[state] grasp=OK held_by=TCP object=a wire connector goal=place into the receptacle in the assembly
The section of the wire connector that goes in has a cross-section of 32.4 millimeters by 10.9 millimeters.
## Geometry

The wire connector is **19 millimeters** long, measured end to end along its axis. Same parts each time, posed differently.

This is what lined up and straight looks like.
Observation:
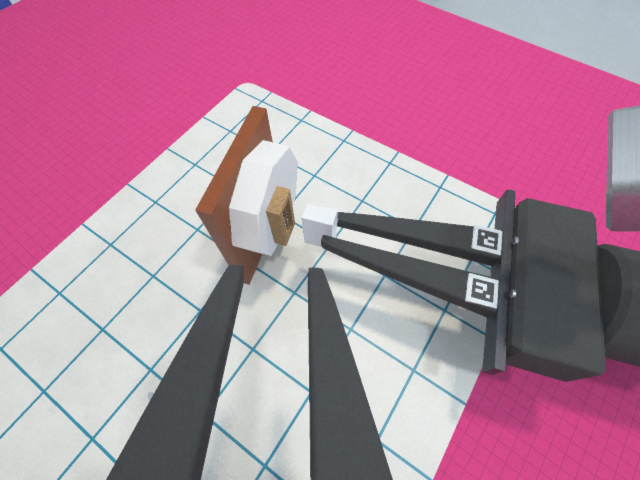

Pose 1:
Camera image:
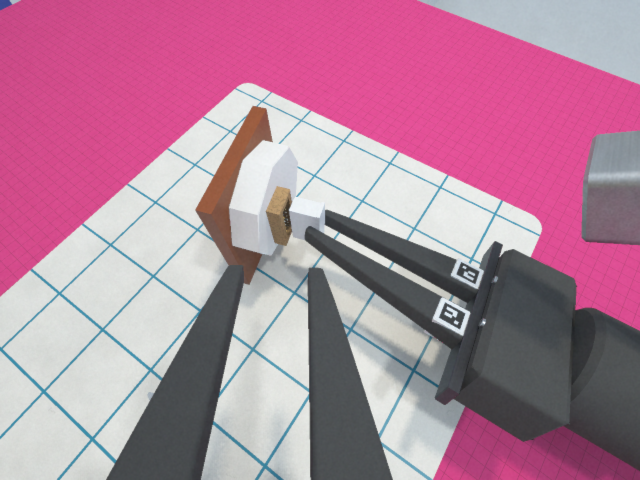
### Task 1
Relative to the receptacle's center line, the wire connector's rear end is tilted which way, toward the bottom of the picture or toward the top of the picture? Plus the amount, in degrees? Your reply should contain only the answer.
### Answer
0°
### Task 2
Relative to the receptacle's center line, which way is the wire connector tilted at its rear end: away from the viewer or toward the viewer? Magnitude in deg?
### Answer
0°
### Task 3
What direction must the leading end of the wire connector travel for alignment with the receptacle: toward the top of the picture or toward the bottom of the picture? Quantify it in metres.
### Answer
0.0019 m down
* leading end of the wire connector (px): (293, 217)
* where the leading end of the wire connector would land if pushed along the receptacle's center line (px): (289, 216)
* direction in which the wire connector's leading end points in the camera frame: [-0.96, -0.25, 0.15]

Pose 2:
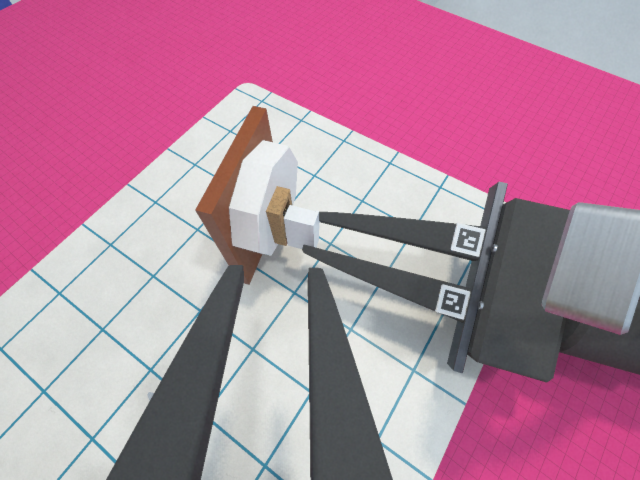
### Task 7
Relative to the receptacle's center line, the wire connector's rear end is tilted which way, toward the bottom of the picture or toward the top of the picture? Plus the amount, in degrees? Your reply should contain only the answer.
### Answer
0°
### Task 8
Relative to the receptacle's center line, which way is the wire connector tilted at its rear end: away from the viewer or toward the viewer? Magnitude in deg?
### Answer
0°
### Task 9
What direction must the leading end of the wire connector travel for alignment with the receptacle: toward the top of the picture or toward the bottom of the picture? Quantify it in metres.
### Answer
0.0042 m up
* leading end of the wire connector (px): (288, 226)
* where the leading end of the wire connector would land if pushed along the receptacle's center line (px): (288, 226)
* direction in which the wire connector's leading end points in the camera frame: [-0.96, -0.25, 0.15]
